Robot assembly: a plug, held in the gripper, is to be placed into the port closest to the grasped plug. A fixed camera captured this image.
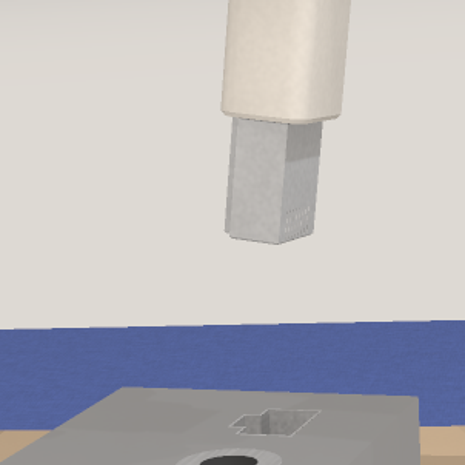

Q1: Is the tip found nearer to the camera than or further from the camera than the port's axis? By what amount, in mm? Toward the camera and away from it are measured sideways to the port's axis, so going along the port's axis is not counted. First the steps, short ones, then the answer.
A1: Tip at (271, 236), port at (279, 422)
Gap along the axis ≈ 24.8 mm
Pushed straight in, it lands at (282, 426)
Its miss has a component of 4.0 px nearer to the camera
Scale that way ≈ 2.01 px/mm
Offset = 4.0 / 2.01 = 2.0 mm
Answer: Nearer, 2.0 mm

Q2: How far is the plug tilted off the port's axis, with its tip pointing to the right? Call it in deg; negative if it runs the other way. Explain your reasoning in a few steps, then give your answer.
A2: Tip at (271, 236)
20 mm back along its center line: (284, 75)
If it were straight, that would be at (263, 75)
The difference has a component of 21.3 px to the right
At about 8.12 px/mm, that's 21.3 / 8.12 = 2.6 mm
Its back end leans asin(2.6 / 20) = 7° that way, so its tip points to the left
Answer: -7

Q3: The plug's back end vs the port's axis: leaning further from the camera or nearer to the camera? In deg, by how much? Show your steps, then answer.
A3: If it were straight, the plug would be seen about 81° from end-on
It's seen about 81° from end-on
Its back end leans 81 - 81 = 0°
Answer: 0°

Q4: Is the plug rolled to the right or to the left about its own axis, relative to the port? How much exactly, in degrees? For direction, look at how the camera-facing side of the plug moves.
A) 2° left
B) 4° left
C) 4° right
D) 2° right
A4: B

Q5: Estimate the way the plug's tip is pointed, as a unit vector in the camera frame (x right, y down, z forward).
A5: [-0.07, 0.96, 0.25]

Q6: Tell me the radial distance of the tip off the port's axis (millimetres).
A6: 2.0 mm
